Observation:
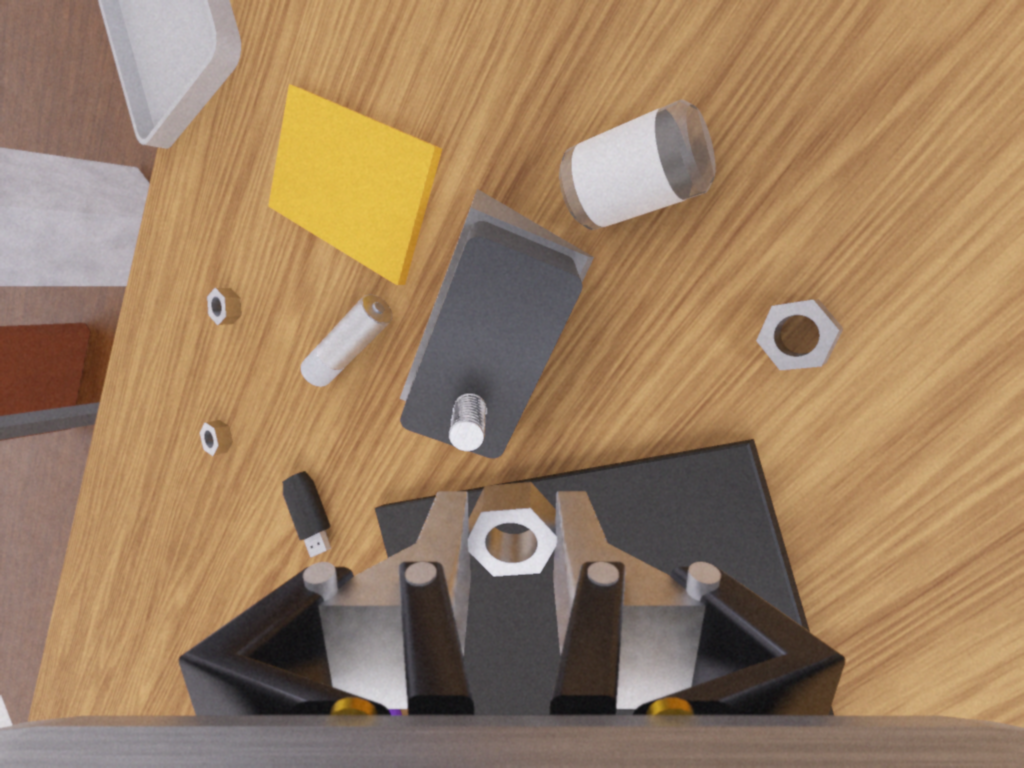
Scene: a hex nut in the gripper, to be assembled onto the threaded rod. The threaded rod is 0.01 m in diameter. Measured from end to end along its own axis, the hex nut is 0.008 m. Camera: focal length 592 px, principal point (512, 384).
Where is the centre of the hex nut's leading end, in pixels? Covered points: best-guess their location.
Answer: (513, 514)

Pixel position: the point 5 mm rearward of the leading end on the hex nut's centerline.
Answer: (512, 531)

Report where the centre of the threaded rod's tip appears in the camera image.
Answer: (466, 436)

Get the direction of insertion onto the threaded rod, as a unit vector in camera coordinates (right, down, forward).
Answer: [0.00, -0.45, 0.89]

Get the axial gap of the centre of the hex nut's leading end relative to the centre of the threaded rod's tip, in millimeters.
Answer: 43

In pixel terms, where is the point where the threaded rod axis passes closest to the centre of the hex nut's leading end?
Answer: (452, 544)

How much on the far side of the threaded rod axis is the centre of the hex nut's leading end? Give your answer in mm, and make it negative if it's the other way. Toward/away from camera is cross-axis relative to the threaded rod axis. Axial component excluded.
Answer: -9

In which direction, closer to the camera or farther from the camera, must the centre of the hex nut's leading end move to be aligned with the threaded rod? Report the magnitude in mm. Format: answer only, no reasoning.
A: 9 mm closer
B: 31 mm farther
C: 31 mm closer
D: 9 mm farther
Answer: D

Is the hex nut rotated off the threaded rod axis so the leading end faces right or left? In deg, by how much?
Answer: 2.5 degrees right

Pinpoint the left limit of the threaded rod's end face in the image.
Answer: (449, 435)

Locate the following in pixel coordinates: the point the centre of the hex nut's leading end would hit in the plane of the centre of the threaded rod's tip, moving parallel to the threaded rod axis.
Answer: (512, 411)

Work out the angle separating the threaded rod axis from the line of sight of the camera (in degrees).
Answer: 32.0

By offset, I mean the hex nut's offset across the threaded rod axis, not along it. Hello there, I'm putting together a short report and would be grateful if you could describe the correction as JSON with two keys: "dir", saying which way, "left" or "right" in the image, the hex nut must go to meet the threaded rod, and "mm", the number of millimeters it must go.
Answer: {"dir": "left", "mm": 12}
